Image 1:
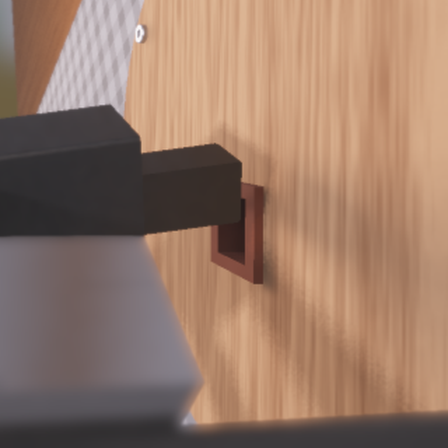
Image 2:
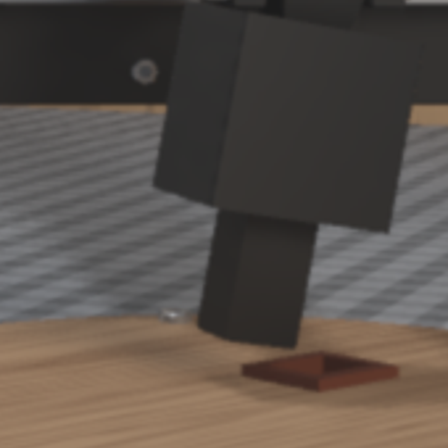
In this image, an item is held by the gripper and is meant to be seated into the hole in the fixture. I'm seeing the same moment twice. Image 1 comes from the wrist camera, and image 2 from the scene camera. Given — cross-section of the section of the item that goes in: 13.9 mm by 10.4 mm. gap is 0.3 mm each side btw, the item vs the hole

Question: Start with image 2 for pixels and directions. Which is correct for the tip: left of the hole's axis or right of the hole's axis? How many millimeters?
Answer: 12.6 mm left
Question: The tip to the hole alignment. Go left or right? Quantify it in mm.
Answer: 12.6 mm right
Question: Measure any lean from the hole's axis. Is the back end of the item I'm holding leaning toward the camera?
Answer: No.
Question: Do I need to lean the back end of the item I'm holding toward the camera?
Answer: Yes.
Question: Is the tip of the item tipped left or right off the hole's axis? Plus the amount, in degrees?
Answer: 10° left
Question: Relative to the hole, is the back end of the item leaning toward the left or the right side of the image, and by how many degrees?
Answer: Toward the right side, 10 degrees
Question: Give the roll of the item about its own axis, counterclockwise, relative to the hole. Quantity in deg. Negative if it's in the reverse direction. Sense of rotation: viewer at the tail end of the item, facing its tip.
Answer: -18
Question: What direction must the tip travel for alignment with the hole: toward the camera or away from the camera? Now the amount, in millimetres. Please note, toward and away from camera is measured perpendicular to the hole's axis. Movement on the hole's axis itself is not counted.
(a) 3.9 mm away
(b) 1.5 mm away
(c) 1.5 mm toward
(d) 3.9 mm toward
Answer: a
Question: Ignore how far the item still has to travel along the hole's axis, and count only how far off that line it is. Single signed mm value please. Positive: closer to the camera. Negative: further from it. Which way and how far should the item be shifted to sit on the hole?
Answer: -3.9
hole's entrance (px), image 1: x=230, y=226
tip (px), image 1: x=229, y=181
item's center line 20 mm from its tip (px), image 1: x=138, y=193
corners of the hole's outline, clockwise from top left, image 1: x=217, y=191, x=245, y=198, x=245, y=265, x=217, y=252
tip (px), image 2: x=245, y=339
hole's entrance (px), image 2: x=320, y=364
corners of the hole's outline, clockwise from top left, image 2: x=267, y=364, x=323, y=355, x=373, y=364, x=317, y=374
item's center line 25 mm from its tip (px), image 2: x=272, y=195
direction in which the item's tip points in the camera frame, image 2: [-0.18, 0.98, -0.01]
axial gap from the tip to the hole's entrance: 4.6 mm
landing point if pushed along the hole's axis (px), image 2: x=245, y=366
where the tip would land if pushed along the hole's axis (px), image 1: x=249, y=181
